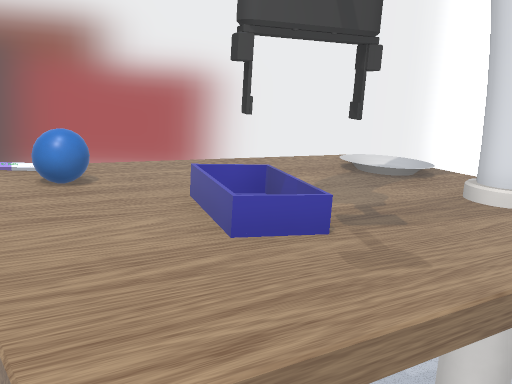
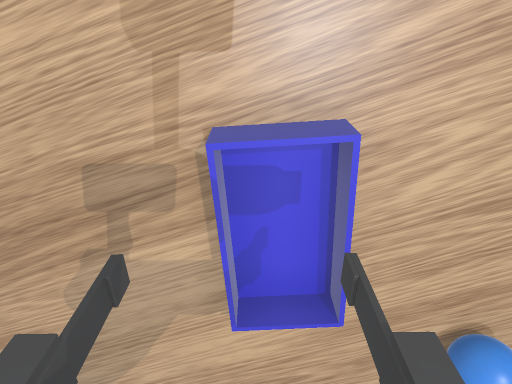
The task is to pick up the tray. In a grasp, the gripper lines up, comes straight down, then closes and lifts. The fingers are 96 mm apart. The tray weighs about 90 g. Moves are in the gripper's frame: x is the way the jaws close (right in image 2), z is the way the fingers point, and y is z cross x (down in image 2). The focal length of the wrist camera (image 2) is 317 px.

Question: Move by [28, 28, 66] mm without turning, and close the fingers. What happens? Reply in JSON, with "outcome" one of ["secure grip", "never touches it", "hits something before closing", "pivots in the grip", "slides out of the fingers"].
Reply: {"outcome": "secure grip"}

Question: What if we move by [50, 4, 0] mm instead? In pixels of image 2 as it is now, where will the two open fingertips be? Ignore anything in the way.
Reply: [238, 275] and [450, 273]

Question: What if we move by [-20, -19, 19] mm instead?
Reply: [92, 209] and [295, 207]

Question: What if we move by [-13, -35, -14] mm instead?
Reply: [56, 219] and [326, 217]

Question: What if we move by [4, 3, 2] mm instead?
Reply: [138, 269] and [348, 268]
